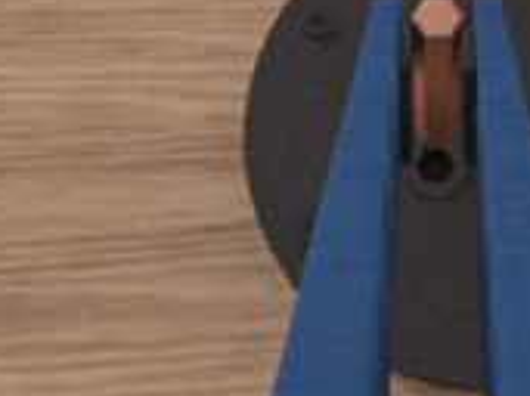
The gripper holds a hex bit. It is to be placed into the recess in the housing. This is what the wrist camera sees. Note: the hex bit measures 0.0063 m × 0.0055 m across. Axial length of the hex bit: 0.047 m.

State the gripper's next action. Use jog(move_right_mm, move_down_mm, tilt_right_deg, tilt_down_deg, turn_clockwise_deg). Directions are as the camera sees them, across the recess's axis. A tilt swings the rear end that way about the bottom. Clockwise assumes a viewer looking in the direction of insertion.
jog(0.0, 0.1, 0, 0, 0)
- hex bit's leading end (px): (435, 126)
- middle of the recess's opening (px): (435, 165)
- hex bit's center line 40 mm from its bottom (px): (437, 36)
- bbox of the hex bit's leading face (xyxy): [416, 109, 454, 144]
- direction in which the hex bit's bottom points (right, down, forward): [-0.01, 0.40, 0.92]
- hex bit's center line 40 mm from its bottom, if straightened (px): (436, 37)
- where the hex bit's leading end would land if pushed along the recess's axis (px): (435, 165)
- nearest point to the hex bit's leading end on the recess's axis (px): (435, 127)
